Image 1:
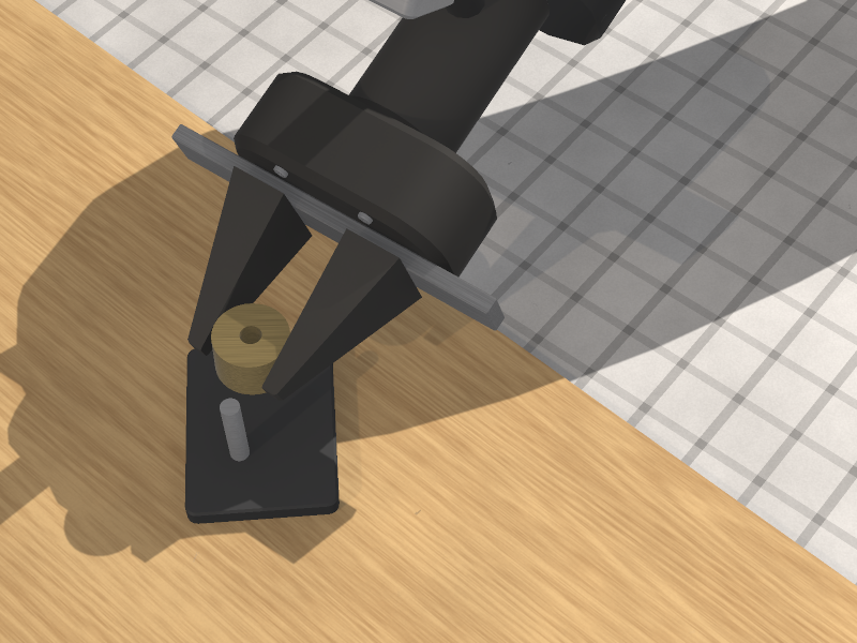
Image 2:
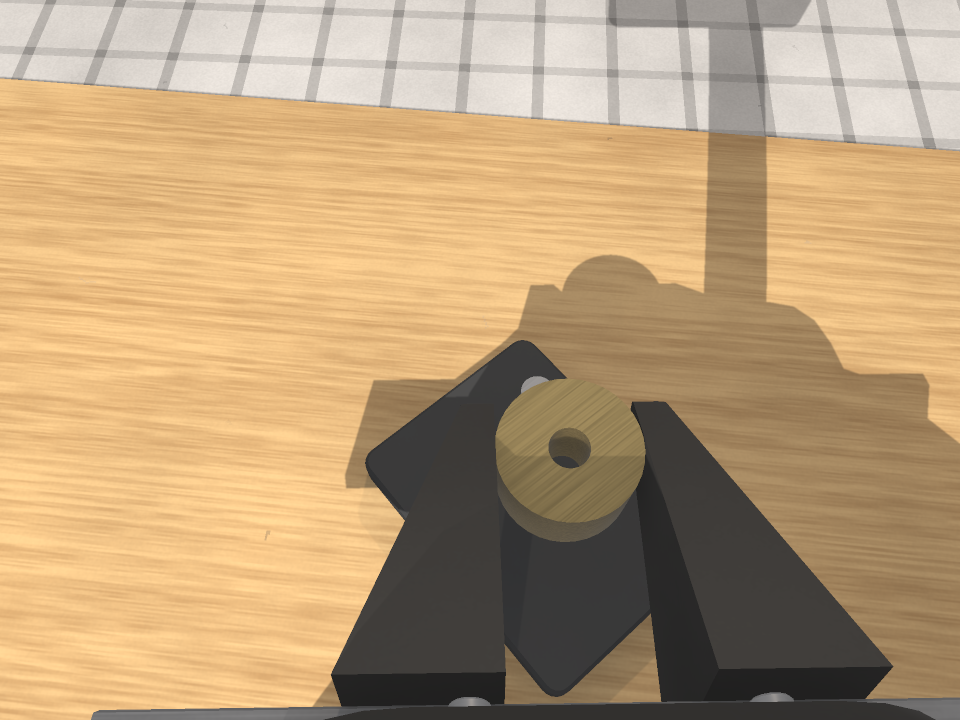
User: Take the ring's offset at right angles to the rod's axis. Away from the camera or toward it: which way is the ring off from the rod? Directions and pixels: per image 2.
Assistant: toward

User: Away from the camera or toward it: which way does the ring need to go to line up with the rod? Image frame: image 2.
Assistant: away

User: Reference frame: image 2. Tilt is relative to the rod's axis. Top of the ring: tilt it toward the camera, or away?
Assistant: Away

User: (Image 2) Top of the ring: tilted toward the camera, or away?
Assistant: Toward

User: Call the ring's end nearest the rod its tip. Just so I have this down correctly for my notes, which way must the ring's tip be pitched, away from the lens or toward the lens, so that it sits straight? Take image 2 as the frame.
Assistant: Toward

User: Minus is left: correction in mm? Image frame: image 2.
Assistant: -8.0 mm

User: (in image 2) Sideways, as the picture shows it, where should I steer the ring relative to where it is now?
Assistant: Further left

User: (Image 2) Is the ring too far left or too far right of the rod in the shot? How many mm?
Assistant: Right, 8.0 mm
